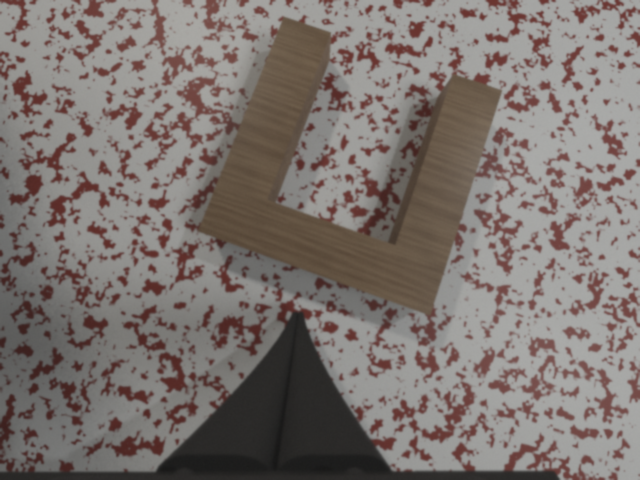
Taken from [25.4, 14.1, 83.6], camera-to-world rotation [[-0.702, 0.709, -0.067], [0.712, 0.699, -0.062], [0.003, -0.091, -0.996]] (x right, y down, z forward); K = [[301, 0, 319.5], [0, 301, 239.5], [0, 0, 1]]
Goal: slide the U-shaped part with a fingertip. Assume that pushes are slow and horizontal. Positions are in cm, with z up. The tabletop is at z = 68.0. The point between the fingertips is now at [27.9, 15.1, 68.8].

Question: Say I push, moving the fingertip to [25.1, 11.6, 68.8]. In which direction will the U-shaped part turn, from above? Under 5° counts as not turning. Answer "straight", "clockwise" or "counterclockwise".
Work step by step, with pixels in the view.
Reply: The push goes from [298, 319] to [288, 227].
In the view, it goes mostly up.
The center of mass is at [345, 183].
The push's line passes left of the center of mass.
Pushing up, left of the center of mass, turns it clockwise.
Answer: clockwise
